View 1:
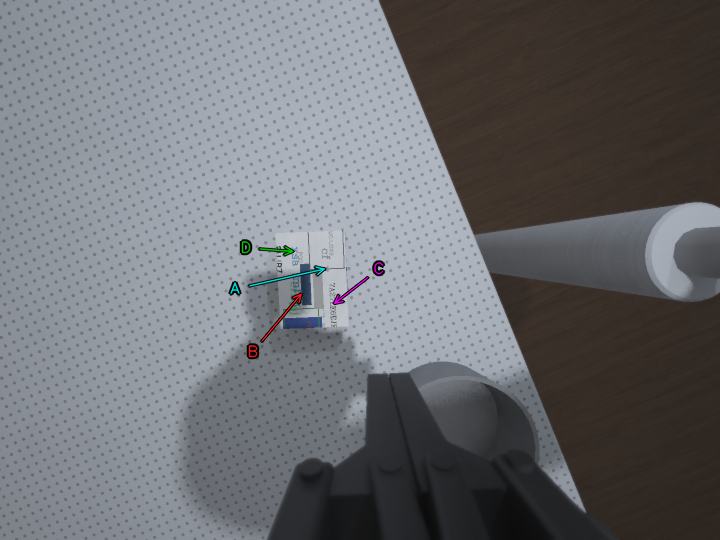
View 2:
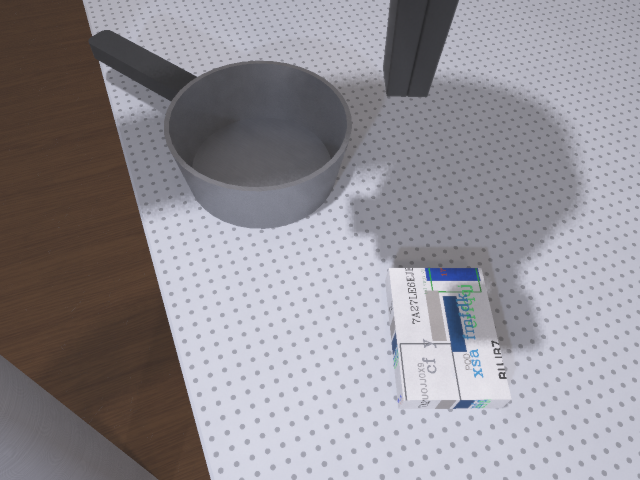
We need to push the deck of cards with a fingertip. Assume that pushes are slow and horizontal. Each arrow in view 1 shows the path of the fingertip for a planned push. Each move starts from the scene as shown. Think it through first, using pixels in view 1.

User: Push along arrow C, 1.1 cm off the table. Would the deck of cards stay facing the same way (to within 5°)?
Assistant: Center of mass: (313, 279)
Path: (367, 277) to (334, 303)
Looking along the push, its line passes 2.9 cm left of the center of mass.
Pushing on the left turns it clockwise.
Answer: No

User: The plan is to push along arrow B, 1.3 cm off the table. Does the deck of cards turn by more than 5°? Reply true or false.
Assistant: Center of mass: (313, 279)
Path: (261, 341) to (301, 294)
The line of the push goes through the center of mass.
The fingertip meets that side 48° from head-on, so it slides along it, and the force ends up right of the center of mass.
That turns it counterclockwise.
Answer: true
